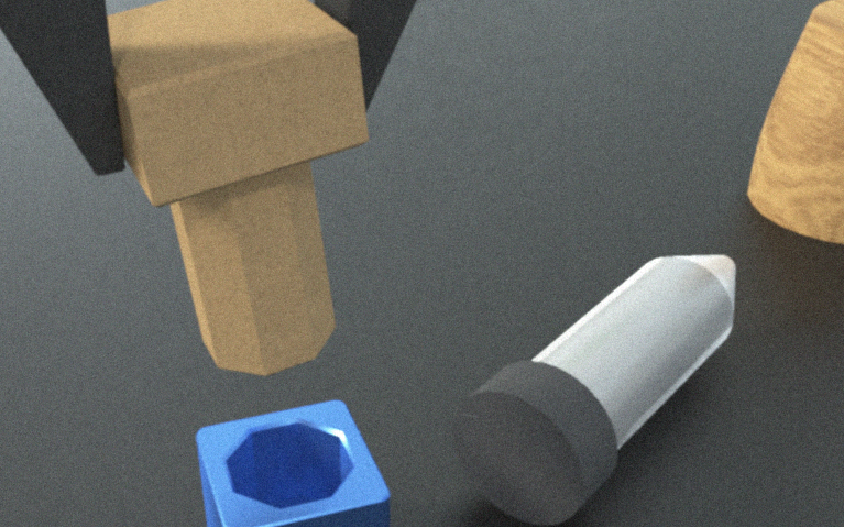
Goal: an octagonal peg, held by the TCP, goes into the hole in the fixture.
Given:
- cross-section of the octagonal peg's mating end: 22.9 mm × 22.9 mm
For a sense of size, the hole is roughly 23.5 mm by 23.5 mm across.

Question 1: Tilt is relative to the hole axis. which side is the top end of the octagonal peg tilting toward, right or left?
left
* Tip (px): (270, 338)
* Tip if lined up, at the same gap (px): (282, 353)
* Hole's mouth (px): (289, 461)
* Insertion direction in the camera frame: [0.03, 0.84, 0.55]
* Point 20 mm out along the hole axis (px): (283, 379)

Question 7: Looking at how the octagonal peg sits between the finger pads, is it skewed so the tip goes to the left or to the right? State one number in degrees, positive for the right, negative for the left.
4
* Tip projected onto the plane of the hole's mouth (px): (277, 445)

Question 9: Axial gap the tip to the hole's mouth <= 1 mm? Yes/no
No

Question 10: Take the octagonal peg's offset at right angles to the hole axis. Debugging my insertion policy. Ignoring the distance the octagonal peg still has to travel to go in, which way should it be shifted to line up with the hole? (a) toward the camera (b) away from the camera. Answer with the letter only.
a

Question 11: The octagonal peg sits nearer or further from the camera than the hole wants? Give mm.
Further, 4.9 mm.
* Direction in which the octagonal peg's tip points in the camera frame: [0.13, 0.81, 0.57]
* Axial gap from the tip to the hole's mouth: 25.9 mm

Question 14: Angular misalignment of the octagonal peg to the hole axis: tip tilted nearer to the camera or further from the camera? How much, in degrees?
Further, 1 degree
